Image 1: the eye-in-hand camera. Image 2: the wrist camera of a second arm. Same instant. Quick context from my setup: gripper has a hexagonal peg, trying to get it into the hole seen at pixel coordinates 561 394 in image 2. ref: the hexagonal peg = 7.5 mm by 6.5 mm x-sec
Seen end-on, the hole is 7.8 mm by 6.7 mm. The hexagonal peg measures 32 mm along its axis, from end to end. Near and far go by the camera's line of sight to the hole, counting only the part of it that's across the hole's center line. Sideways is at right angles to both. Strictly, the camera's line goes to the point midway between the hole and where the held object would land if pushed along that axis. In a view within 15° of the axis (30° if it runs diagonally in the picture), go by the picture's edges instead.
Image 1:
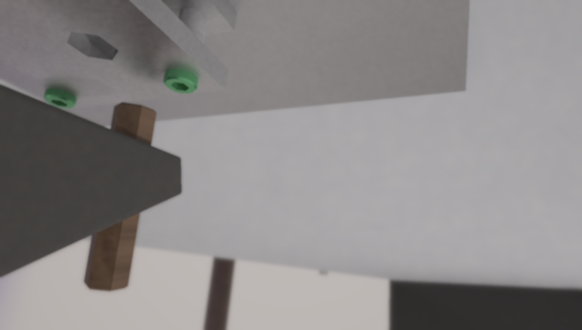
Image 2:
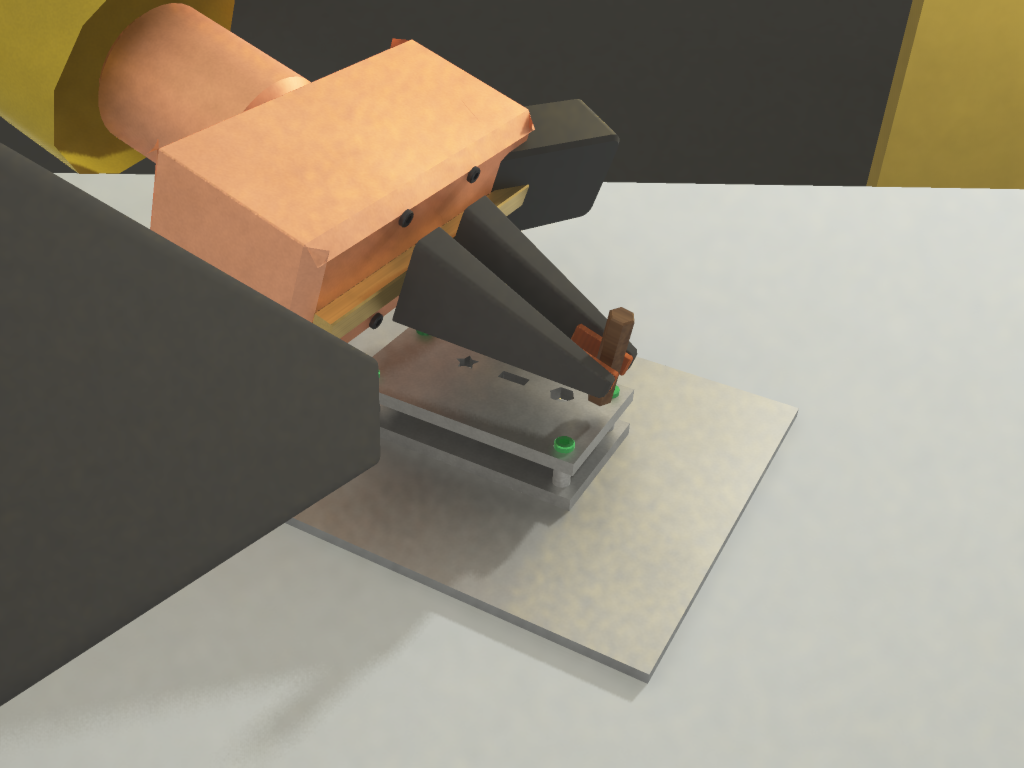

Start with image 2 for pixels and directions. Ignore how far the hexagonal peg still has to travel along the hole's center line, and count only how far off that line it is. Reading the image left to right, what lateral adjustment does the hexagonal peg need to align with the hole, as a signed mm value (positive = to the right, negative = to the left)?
-10.6 mm
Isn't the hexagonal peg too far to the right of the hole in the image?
Yes
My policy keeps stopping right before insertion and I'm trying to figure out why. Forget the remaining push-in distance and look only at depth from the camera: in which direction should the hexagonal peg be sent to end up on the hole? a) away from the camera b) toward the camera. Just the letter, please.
a
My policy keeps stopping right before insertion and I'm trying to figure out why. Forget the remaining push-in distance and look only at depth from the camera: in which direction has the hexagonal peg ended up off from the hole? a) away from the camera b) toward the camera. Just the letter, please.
b
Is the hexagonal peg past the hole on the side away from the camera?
No
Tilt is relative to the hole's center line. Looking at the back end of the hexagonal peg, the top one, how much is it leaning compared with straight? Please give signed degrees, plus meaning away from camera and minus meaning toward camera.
-10.3°
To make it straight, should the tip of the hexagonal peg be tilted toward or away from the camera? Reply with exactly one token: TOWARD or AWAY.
TOWARD
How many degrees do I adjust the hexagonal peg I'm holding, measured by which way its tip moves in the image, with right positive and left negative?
6.8°
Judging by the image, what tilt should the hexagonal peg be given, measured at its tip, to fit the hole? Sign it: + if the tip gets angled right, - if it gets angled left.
6.8°
